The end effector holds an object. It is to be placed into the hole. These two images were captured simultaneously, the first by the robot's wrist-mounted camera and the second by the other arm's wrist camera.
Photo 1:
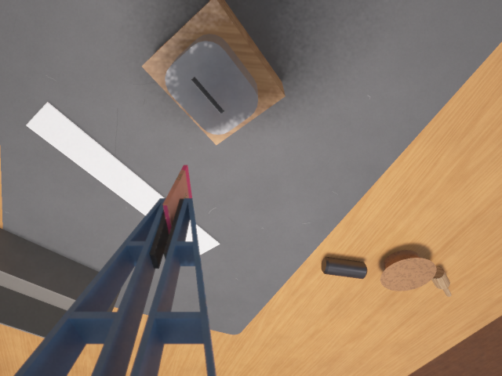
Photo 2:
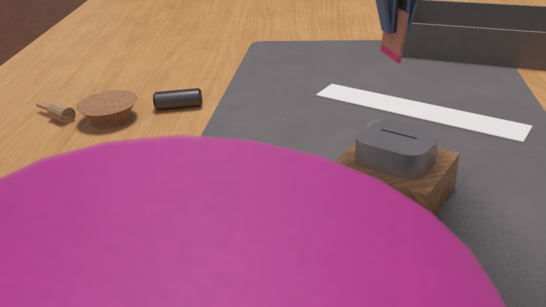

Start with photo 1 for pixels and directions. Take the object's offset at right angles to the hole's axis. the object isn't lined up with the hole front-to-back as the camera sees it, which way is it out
back, away from the camera
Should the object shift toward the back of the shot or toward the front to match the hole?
Toward the front
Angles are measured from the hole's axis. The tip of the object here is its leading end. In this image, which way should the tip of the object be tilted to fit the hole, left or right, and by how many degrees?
Left, 6 degrees
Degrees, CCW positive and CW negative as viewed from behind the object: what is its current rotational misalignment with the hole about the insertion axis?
-37°
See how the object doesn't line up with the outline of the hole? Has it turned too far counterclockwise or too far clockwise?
clockwise
